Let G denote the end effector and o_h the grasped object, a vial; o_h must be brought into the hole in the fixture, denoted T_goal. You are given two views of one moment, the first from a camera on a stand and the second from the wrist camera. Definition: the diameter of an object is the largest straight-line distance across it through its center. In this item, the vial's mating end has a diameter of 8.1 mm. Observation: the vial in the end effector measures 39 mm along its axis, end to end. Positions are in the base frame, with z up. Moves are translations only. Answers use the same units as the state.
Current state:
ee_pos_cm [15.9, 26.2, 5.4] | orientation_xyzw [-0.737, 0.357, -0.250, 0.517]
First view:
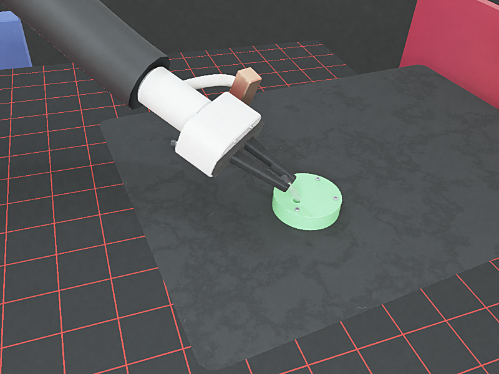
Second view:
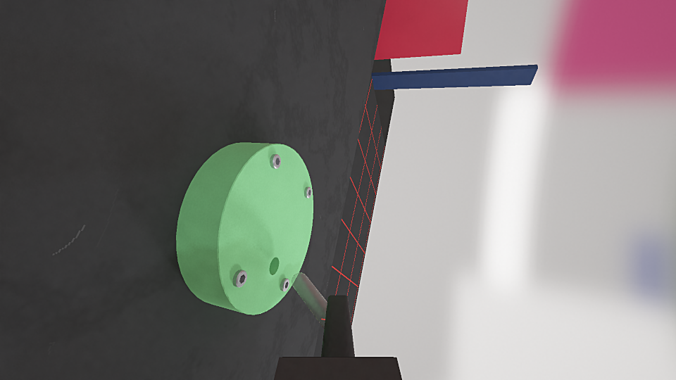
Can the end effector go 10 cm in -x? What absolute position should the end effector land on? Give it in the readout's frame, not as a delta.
[5.9, 26.2, 5.4]
